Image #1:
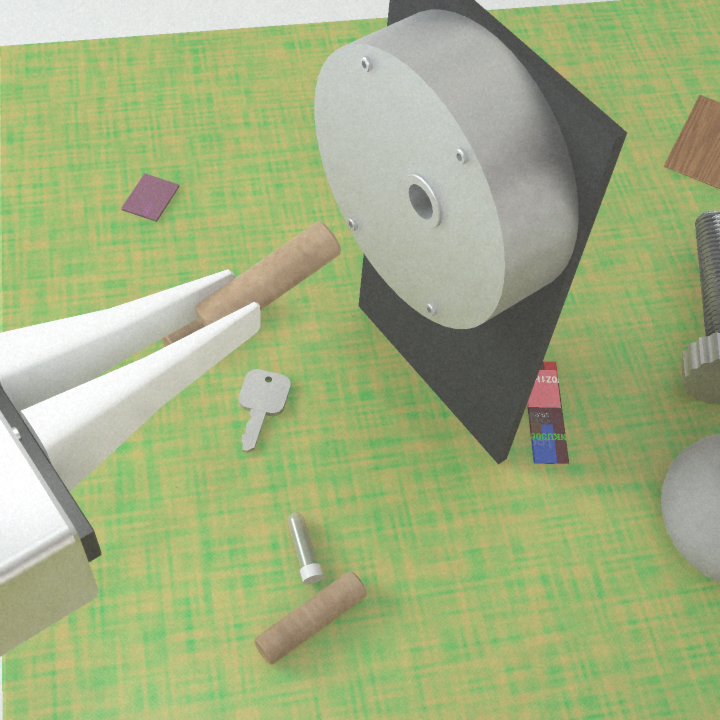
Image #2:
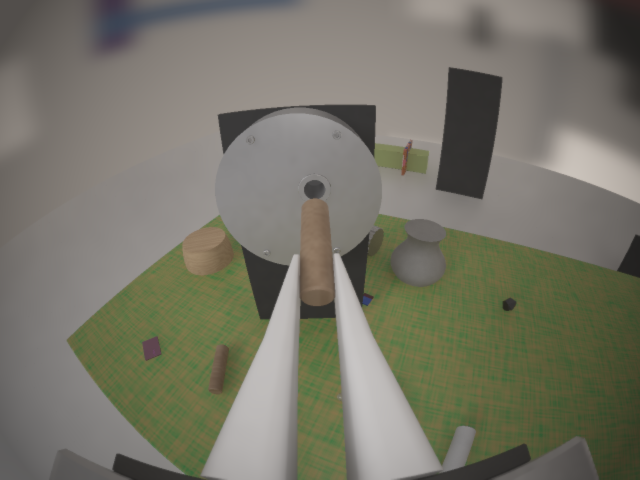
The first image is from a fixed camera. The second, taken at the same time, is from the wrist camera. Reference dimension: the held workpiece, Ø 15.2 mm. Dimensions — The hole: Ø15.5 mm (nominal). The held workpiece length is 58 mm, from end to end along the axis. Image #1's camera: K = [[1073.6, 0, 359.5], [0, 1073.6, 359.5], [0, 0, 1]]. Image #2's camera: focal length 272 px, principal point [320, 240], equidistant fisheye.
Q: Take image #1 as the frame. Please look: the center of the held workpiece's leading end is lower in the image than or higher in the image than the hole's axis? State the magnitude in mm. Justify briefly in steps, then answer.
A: Tip at [330, 236], hole at [420, 201]
Gap along the axis ≈ 45.1 mm
Pushed straight in, it lands at [423, 188]
Its miss has a component of 10.9 px toward the top of the picture
Scale that way ≈ 2.52 px/mm
Offset = 10.9 / 2.52 = 4.3 mm
=> 4.3 mm higher

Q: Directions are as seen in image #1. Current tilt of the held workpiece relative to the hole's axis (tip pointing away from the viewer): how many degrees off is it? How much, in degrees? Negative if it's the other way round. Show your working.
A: If it were straight, the held workpiece would be seen about 67° from end-on
It's seen about 77° from end-on
Its tail end leans 77 - 67 = 10° away from the viewer, so its tip points toward the viewer
=> -10

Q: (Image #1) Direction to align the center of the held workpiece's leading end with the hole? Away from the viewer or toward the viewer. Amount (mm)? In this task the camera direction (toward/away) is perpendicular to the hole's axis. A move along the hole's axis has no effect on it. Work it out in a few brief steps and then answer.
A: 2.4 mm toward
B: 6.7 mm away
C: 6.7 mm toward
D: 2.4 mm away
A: Image #1: tip at [330, 236], hole at [420, 201]
Image #2: tip at [314, 208], hole at [314, 189]
Let g be the gap along the axis, d the offset away from image #1's camera, and s the offset downward in image #1
s ≈ -4.3 mm
In image #1 it looks 36.2 mm out along the axis: 0.88 g + 0.48 d = 36.2
In image #2 it looks 10.2 mm out along the axis: 0.39 g + 0.78 d + 0.48 s = 10.2
Solving: g = 44.8 mm, d = -6.7 mm
=> B

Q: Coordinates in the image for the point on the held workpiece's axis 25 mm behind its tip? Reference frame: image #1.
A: [277, 273]

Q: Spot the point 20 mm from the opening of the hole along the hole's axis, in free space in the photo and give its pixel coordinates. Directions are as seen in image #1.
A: [381, 222]

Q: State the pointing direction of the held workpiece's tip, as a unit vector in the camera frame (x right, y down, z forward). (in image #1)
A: [0.80, -0.58, 0.18]

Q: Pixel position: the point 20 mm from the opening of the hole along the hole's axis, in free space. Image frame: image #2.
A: [314, 202]

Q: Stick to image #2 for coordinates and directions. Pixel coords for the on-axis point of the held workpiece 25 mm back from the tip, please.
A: [315, 240]

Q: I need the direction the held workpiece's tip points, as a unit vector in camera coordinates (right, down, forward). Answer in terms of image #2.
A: [-0.03, -0.72, 0.69]

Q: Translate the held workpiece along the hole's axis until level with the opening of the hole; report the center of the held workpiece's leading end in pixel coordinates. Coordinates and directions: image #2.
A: [314, 179]
